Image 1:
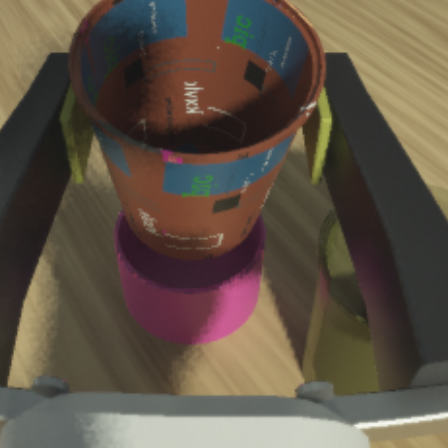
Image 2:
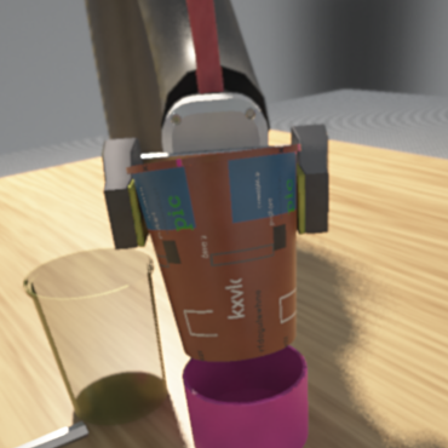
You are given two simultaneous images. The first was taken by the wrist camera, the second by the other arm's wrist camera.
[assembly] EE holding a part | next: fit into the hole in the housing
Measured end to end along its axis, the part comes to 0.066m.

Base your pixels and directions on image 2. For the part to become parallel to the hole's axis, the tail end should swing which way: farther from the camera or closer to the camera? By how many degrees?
closer, 13°
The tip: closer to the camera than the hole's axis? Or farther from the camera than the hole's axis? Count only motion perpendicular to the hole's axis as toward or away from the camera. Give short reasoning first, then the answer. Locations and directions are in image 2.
Image 2: tip at (239, 341), hole at (244, 367)
Image 1: tip at (191, 198), hole at (189, 229)
Let g be the gap along the axis, d the offset away from image 2's camera, and s the offset to the right in image 2
s ≈ -0.8 mm
In image 2 it looks 10.1 mm out along the axis: 0.84 g + 0.54 d = 10.1
In image 1 it looks 10.1 mm out along the axis: 0.64 g - 0.77 d + 0.04 s = 10.1
Solving: g = 13.3 mm, d = -2.1 mm
Final answer: closer
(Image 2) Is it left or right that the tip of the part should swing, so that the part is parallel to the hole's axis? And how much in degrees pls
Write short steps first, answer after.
Tip at (239, 341)
50 mm back along its center line: (220, 205)
If it were straight, that would be at (226, 210)
The difference has a component of 6.0 px left
At about 2.95 px/mm, that's 6.0 / 2.95 = 2.0 mm
Its tail end leans asin(2.0 / 50) = 2° that way, so its tip points right
Final answer: left, 2°
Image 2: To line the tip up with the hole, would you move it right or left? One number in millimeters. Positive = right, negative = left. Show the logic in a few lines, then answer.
Tip at (239, 341), hole at (244, 367)
Gap along the axis ≈ 13.3 mm
Pushed straight in, it lands at (242, 370)
Its miss has a component of 2.0 px left
Scale that way ≈ 2.52 px/mm
Offset = 2.0 / 2.52 = 0.8 mm
Final answer: 0.8
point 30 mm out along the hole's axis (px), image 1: (187, 164)
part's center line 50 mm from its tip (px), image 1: (195, 95)
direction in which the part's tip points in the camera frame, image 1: [-0.05, 0.67, 0.74]
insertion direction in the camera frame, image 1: [-0.01, 0.82, 0.57]
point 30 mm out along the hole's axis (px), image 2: (237, 299)
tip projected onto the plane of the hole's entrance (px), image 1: (192, 225)
